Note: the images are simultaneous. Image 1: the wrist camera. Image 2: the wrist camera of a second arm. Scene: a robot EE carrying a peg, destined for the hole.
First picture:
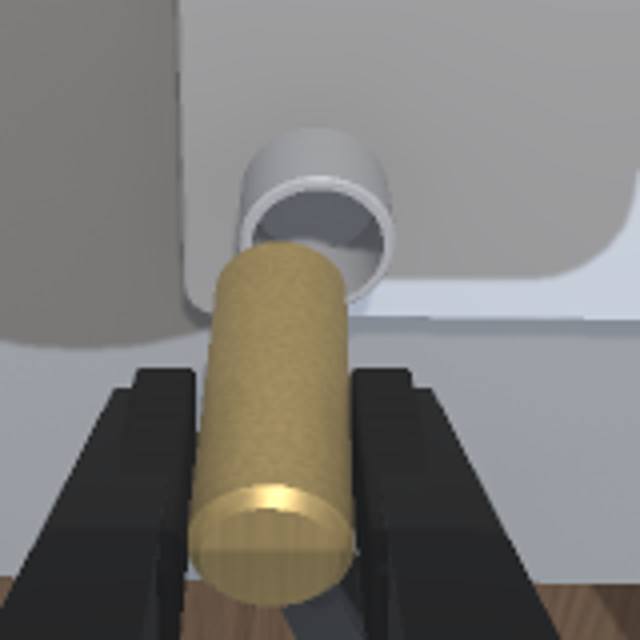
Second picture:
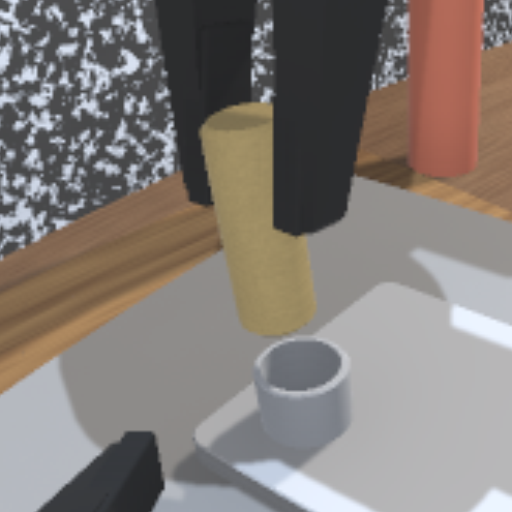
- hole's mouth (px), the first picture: (317, 247)
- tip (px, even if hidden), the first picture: (281, 290)
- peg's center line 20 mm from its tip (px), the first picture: (275, 420)
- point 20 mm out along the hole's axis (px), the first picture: (323, 357)
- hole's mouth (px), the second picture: (300, 364)
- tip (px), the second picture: (278, 317)
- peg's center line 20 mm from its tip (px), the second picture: (259, 213)
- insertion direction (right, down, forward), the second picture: [-0.01, 0.78, 0.63]
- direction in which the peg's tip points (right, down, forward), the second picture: [0.04, 0.77, 0.64]
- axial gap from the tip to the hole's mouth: 8.5 mm
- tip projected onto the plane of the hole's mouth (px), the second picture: (283, 356)
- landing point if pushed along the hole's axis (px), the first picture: (280, 246)
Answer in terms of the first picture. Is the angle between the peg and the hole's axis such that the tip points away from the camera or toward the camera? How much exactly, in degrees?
toward, 2°
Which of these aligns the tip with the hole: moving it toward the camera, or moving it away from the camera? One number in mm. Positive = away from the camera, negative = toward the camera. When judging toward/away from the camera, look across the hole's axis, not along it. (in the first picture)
0.2
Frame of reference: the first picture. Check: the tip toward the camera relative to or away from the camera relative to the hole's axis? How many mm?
toward, 0.2 mm
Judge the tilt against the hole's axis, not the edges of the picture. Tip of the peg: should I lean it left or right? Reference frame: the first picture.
Left.
